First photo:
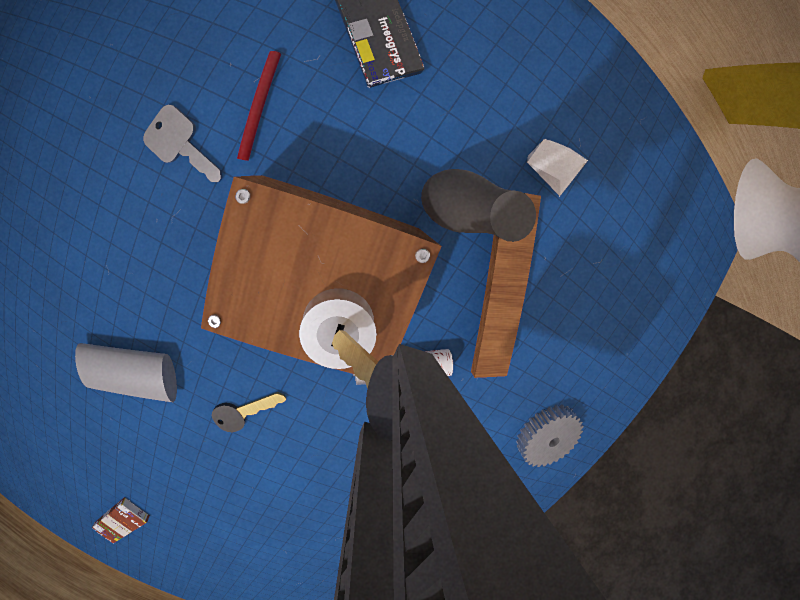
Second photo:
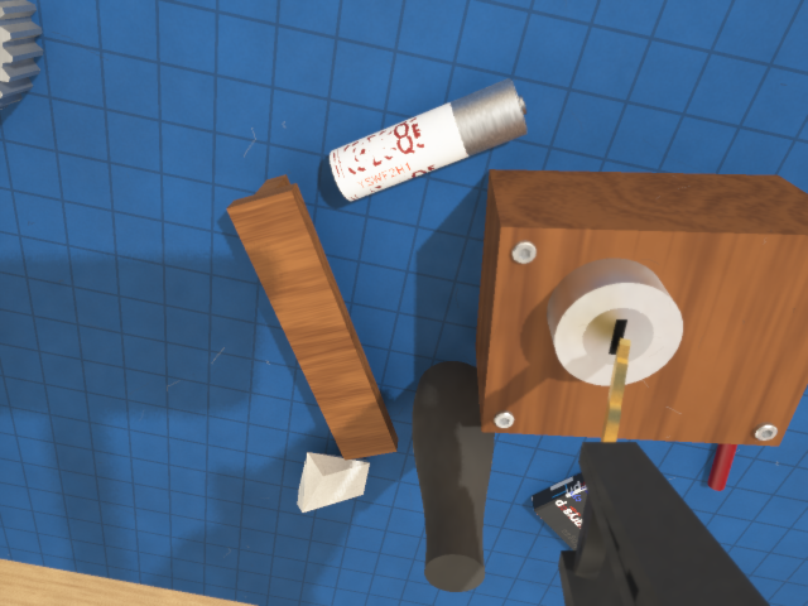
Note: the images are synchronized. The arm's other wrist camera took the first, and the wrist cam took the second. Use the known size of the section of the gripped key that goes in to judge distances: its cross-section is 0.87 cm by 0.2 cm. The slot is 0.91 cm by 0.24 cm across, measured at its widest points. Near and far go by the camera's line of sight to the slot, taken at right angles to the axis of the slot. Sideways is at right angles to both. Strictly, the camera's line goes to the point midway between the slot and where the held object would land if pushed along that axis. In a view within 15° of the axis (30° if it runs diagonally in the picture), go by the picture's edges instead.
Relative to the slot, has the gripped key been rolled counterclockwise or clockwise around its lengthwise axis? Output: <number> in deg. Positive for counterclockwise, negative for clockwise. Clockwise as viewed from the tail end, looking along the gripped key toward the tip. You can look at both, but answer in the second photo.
0
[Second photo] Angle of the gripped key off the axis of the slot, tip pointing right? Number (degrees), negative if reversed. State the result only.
21
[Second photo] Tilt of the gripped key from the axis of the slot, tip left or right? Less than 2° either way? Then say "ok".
Right
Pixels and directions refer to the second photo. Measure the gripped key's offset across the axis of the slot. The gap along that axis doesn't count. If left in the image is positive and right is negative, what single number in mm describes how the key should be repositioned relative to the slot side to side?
+0.6 mm
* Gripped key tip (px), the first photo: (335, 339)
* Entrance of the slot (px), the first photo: (337, 335)
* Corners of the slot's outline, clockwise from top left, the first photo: (338, 323), (345, 325), (337, 347), (330, 346)
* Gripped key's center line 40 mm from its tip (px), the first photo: (390, 396)
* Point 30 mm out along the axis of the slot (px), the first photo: (336, 384)
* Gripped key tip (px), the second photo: (624, 343)
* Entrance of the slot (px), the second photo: (617, 337)
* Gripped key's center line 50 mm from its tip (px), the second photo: (589, 564)
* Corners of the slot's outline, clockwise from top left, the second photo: (616, 319), (627, 319), (619, 354), (608, 354)
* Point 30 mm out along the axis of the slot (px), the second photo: (661, 434)
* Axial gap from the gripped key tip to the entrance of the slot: 2.8 mm
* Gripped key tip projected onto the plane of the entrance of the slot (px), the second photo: (620, 336)
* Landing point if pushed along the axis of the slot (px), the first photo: (336, 336)
